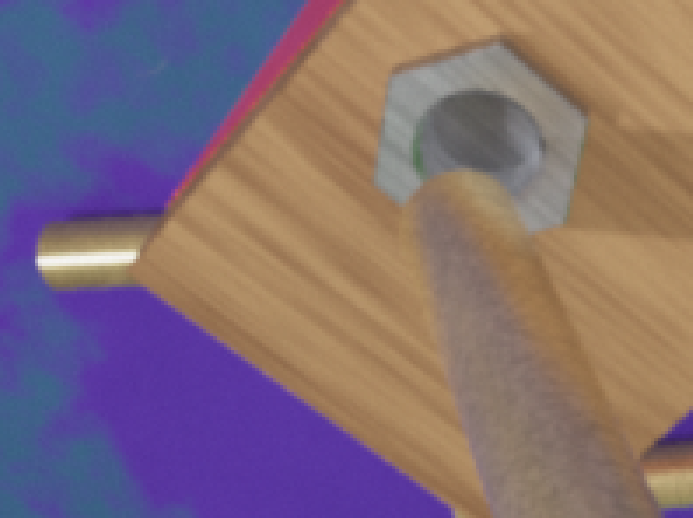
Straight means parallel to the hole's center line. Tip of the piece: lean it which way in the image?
Right
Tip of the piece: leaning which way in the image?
Left
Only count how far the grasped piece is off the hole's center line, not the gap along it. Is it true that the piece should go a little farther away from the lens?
No
